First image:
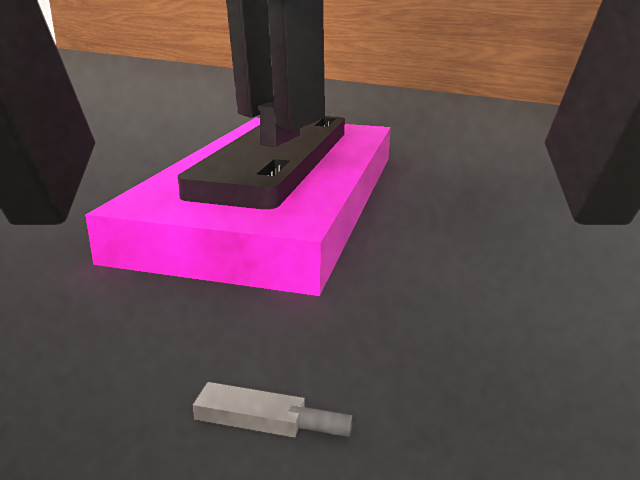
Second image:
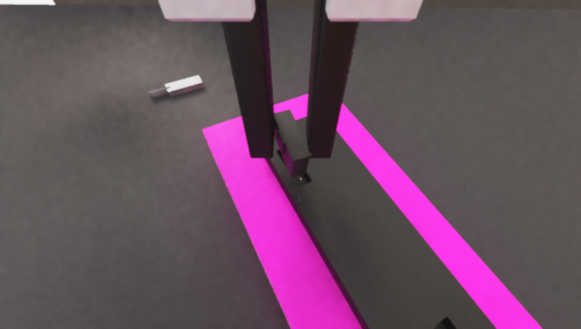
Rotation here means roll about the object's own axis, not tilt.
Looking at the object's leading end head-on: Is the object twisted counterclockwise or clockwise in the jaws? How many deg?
clockwise, 20°
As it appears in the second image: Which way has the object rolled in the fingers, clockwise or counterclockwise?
counterclockwise
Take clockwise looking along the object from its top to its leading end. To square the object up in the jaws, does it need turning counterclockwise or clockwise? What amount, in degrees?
clockwise, 20°
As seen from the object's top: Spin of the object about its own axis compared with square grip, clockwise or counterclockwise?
counterclockwise
